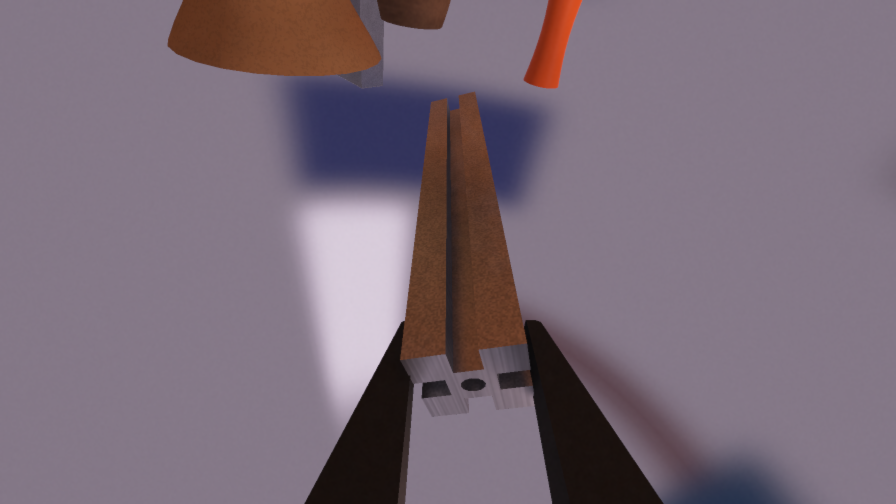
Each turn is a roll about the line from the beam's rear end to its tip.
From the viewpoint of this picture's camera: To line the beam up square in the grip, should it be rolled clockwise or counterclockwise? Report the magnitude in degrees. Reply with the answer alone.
Clockwise, 13°
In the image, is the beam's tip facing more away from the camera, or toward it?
Away
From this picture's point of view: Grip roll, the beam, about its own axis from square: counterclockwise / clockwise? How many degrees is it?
Counterclockwise, 13°
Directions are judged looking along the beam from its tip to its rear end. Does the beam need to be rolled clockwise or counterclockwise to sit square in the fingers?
Counterclockwise
